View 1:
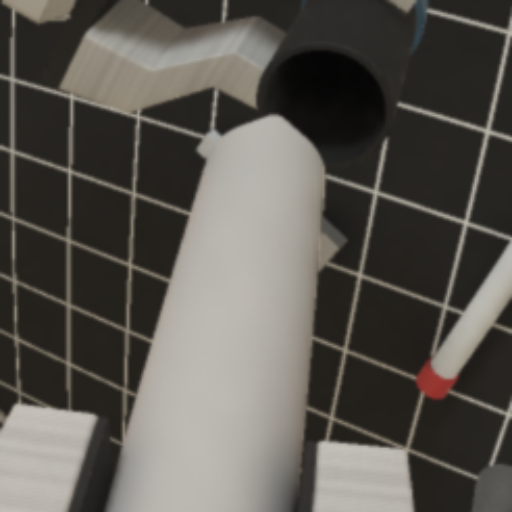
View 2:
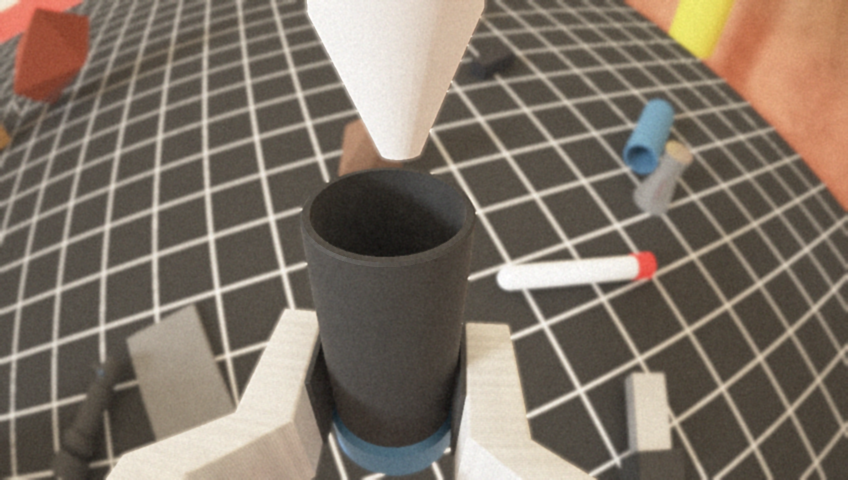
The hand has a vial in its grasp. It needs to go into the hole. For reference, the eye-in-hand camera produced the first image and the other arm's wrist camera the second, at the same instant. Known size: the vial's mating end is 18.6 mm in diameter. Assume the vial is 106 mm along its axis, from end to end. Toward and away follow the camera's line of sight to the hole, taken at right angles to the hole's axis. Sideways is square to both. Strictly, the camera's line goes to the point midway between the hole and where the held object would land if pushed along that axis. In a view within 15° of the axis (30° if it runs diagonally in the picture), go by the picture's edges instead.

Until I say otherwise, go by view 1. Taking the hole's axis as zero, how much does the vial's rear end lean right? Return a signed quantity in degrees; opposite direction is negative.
7

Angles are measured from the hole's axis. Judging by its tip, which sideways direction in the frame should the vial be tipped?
Right

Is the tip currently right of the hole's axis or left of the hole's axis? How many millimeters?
6.4 mm left

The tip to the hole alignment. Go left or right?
Right
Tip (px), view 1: (274, 127)
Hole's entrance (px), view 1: (324, 107)
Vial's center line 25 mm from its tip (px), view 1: (259, 204)
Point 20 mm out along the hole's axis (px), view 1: (302, 159)
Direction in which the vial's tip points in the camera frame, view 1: [0.09, -0.61, 0.79]
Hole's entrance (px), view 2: (387, 207)
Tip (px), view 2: (400, 153)
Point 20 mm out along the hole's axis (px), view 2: (387, 69)
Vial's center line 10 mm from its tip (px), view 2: (397, 68)
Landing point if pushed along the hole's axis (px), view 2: (400, 233)
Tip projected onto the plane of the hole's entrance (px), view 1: (288, 99)

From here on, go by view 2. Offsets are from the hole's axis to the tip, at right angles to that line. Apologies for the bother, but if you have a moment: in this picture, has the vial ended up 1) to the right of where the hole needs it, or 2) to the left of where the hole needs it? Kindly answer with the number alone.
1

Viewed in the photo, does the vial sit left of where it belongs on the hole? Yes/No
No
